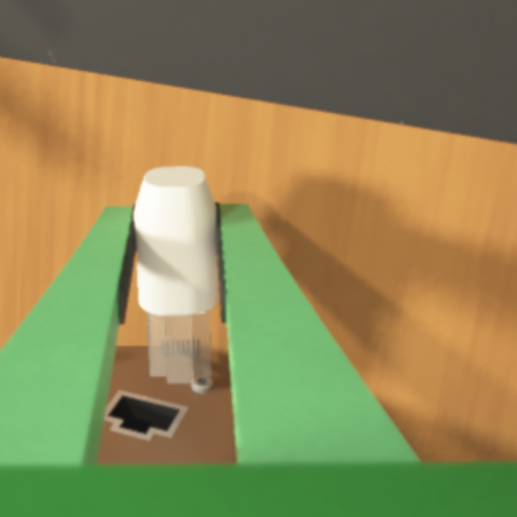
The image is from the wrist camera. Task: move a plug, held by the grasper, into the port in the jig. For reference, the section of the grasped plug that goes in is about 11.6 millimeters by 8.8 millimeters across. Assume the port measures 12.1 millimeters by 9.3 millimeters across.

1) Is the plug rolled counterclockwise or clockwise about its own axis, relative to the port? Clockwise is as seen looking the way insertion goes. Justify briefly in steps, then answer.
Across its tip, its midline runs from (150, 367) to (211, 367)
Matched to the port, that would run from (152, 362) to (209, 372)
So it's rolled about 19° counterclockwise
Answer: counterclockwise
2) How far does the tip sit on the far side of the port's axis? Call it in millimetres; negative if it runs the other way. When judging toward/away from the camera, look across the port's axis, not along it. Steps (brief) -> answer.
Tip at (180, 367), port at (144, 412)
Gap along the axis ≈ 6.4 mm
Pushed straight in, it lands at (180, 396)
Its miss has a component of 17.6 px away from the camera
Scale that way ≈ 3.21 px/mm
Offset = 17.6 / 3.21 = 5.5 mm
Answer: 5.5
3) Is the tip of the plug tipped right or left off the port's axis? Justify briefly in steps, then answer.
Tip at (180, 367)
30 mm back along its center line: (176, 223)
If it were straight, that would be at (184, 223)
The difference has a component of 8.8 px left
At about 5.49 px/mm, that's 8.8 / 5.49 = 1.6 mm
Its tail end leans asin(1.6 / 30) = 3° that way, so its tip points right
Answer: right
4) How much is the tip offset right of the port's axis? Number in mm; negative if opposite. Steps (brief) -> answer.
Tip at (180, 367), port at (144, 412)
Gap along the axis ≈ 6.4 mm
Pushed straight in, it lands at (180, 396)
Its miss has a component of 35.6 px right
Scale that way ≈ 5.22 px/mm
Offset = 35.6 / 5.22 = 6.8 mm
Answer: 6.8
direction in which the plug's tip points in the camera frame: [0.03, 0.96, 0.28]
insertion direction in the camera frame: [-0.02, 0.96, 0.28]
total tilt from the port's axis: 3°
